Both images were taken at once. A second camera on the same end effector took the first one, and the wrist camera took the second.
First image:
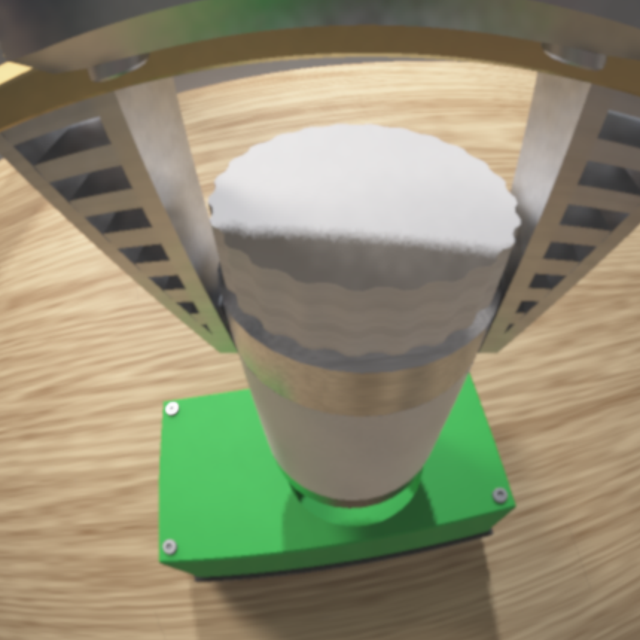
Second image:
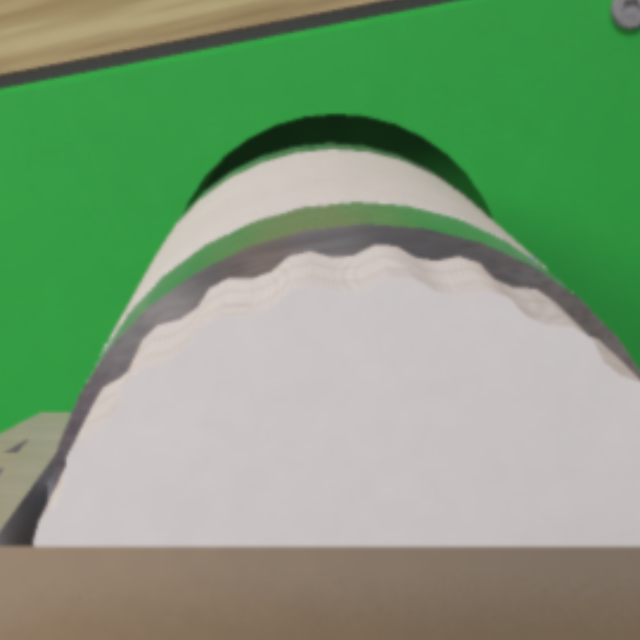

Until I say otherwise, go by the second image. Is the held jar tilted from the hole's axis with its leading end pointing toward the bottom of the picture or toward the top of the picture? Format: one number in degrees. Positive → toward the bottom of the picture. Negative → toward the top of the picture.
0.1
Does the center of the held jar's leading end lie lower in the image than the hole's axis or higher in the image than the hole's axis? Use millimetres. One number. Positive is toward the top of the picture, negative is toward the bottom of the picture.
-1.4
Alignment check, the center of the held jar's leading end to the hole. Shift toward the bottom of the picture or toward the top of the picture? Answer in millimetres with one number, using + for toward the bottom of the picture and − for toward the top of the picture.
-1.4
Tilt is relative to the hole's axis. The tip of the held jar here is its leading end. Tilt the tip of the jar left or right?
Right
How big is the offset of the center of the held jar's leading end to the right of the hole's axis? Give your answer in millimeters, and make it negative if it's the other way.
-0.4
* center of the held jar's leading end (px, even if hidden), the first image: x=350, y=433
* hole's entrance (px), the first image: x=353, y=458
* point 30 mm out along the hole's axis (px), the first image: x=351, y=420
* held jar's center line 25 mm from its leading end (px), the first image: x=352, y=390
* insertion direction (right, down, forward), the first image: [0.00, 0.57, 0.82]
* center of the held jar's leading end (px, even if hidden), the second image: x=331, y=331
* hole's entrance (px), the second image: x=337, y=285
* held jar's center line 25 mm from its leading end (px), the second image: x=340, y=383
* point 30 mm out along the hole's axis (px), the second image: x=333, y=331
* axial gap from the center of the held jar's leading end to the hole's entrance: 24.0 mm
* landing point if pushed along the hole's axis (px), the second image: x=334, y=294
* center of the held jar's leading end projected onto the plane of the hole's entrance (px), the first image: x=352, y=461
